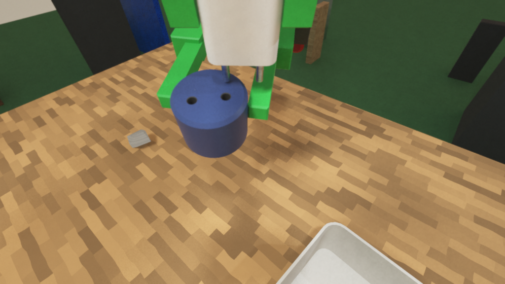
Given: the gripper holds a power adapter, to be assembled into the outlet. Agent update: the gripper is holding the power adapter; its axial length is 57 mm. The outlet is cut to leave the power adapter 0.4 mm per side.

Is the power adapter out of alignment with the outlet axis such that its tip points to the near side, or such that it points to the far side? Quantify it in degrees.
0°
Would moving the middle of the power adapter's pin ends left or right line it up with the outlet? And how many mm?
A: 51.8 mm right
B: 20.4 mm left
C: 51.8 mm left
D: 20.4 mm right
B
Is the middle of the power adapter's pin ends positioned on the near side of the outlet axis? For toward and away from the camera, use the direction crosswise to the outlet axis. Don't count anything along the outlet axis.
No
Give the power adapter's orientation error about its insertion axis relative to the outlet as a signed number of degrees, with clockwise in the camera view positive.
11°
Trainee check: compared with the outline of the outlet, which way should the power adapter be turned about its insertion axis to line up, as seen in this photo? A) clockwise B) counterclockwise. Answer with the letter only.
B
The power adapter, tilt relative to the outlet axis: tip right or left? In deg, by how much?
1° right
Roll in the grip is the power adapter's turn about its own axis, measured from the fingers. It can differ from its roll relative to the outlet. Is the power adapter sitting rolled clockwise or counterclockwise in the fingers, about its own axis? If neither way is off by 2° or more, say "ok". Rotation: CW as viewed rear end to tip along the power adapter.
ok
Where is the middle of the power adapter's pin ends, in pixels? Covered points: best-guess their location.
(243, 80)
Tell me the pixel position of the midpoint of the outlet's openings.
(208, 98)
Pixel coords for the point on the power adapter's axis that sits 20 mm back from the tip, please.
(242, 51)
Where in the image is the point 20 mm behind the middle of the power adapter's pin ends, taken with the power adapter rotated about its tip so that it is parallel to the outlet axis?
(242, 51)
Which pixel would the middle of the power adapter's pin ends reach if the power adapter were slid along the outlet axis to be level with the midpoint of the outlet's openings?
(243, 82)
